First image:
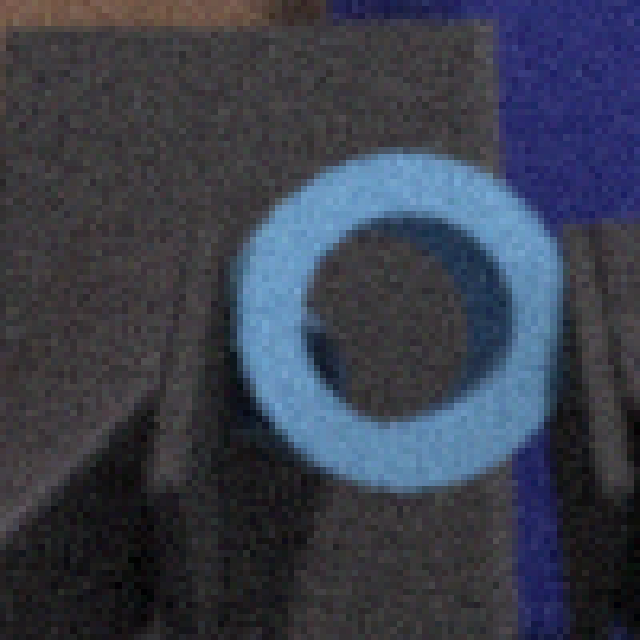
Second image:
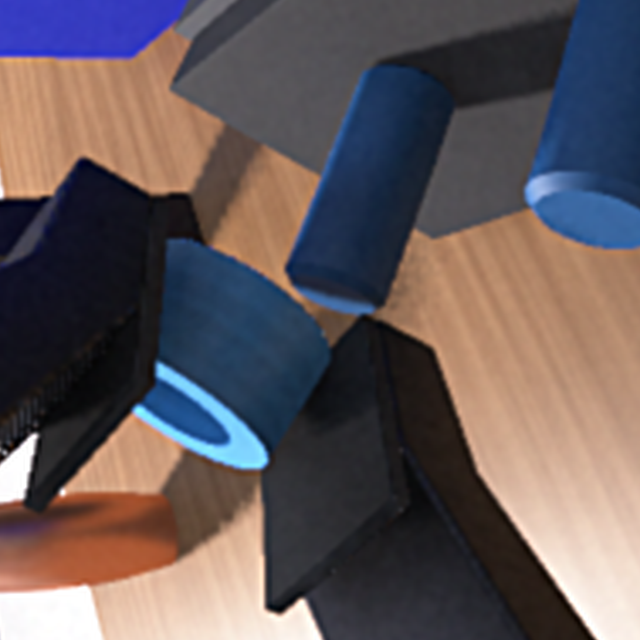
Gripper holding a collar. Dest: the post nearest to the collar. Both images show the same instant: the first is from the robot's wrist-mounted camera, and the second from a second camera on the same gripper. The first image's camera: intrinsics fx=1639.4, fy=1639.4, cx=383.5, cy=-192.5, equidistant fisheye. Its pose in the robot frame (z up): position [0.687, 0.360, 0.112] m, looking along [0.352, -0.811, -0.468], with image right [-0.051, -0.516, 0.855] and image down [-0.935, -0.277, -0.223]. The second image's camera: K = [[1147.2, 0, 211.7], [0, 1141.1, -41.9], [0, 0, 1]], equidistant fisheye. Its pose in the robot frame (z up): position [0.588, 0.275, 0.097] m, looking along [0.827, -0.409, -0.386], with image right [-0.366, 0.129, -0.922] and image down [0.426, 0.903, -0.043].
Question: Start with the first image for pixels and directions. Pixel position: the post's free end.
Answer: [262, 368]
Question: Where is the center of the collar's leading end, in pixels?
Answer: [372, 330]
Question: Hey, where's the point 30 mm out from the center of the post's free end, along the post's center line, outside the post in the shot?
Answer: [221, 331]
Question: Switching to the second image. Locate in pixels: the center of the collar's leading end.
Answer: [237, 305]
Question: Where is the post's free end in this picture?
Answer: [331, 295]
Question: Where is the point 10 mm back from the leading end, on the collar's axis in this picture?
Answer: [182, 386]
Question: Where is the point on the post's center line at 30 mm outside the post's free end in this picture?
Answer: [216, 573]
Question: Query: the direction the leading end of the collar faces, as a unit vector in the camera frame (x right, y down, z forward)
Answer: [0.52, -0.64, 0.56]
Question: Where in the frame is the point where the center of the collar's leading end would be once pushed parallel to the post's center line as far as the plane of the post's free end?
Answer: [255, 263]
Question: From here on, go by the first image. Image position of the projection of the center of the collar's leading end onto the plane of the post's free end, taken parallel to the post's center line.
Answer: [372, 335]
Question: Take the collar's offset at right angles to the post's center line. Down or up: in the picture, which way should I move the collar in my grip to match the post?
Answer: down
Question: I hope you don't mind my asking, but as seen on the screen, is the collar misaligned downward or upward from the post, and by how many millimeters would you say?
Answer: Upward, 2 mm
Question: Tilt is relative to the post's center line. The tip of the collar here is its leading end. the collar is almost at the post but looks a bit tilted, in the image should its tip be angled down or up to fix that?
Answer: its tip should be angled down.
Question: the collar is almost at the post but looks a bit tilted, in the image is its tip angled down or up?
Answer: its tip is angled up.
